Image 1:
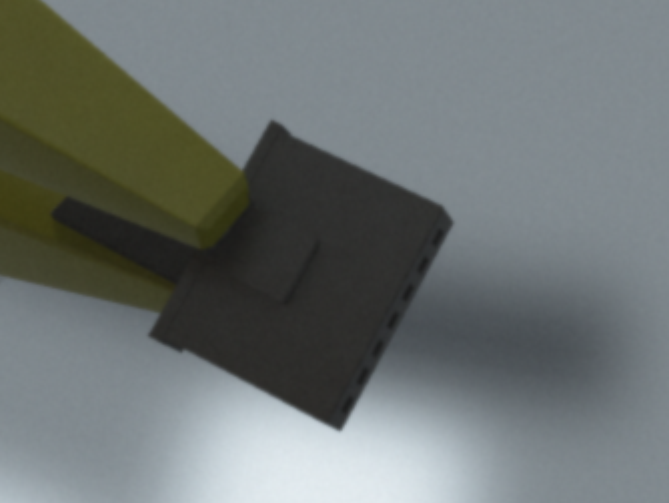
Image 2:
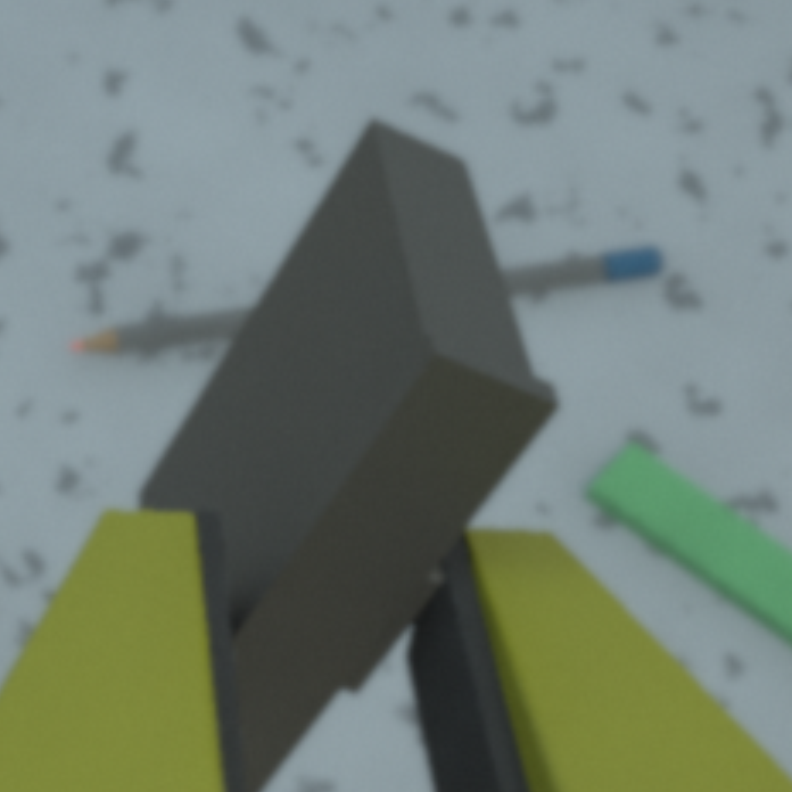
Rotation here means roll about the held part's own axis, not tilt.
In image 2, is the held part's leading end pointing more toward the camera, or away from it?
away
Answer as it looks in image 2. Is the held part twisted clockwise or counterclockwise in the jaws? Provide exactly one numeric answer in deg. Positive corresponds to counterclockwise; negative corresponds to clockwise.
-21.9
